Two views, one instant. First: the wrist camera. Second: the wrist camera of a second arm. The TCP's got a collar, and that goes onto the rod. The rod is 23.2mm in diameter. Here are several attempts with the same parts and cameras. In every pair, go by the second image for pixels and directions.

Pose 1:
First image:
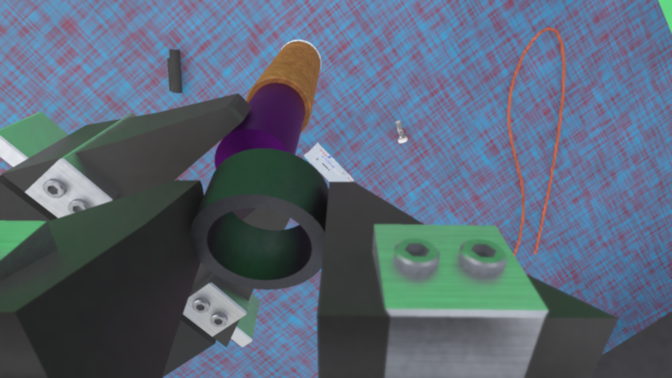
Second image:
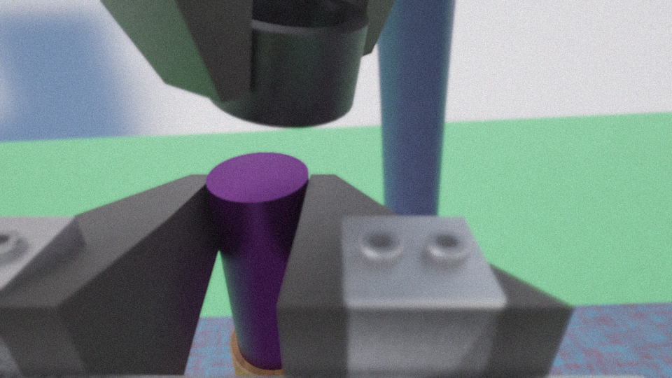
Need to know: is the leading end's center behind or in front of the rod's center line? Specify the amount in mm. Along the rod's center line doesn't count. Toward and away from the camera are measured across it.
Behind, 4.2 mm

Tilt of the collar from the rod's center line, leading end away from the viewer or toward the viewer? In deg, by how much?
Away, 8 degrees
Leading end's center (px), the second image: (281, 91)

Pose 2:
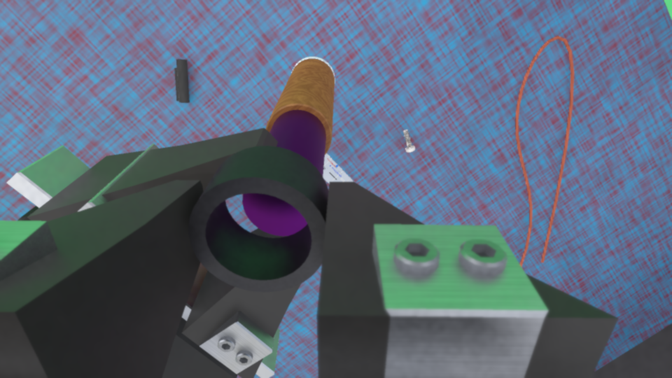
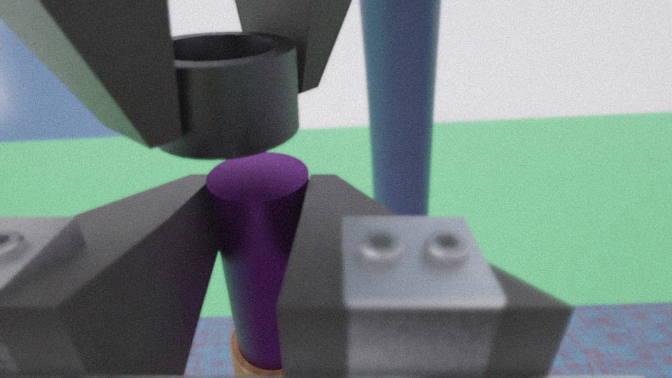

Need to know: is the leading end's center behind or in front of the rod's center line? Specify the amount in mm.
Behind, 4.7 mm

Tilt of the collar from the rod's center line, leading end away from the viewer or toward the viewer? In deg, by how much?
0 degrees
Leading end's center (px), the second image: (228, 128)

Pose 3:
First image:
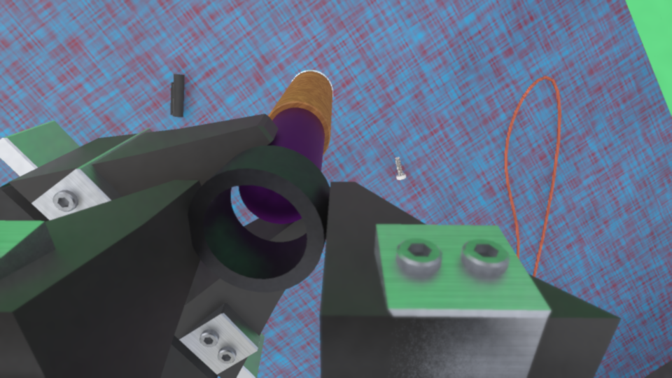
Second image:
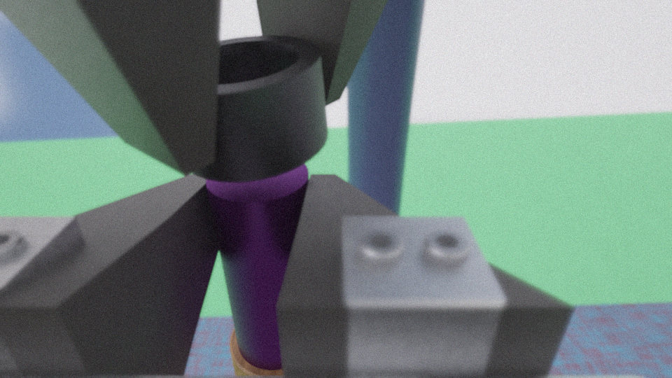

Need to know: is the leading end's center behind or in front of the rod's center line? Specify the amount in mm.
In front, 0.4 mm

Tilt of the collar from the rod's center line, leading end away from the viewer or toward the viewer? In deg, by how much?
Away, 4 degrees
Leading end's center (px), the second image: (255, 140)

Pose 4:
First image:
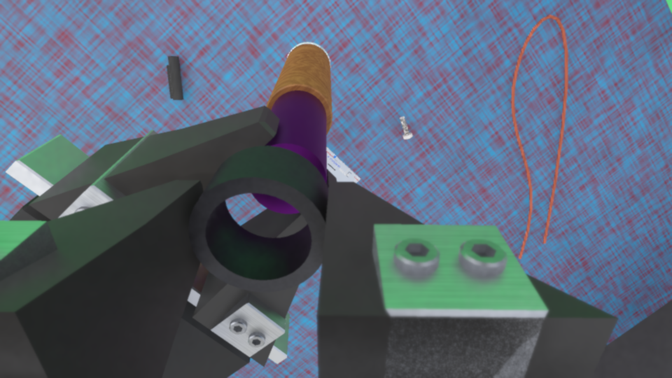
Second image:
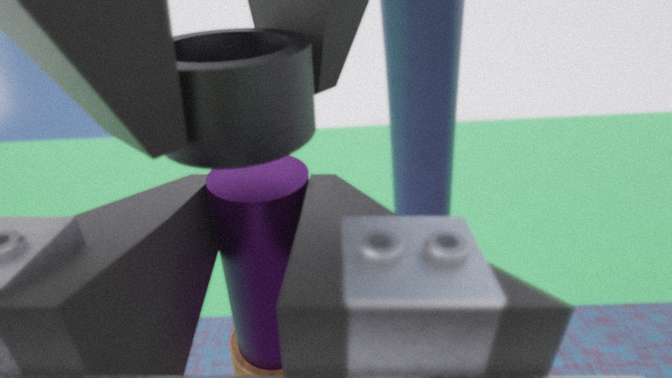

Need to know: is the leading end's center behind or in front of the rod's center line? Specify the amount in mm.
In front, 2.0 mm

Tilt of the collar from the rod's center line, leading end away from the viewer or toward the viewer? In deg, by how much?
Away, 1 degree
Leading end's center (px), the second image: (240, 132)
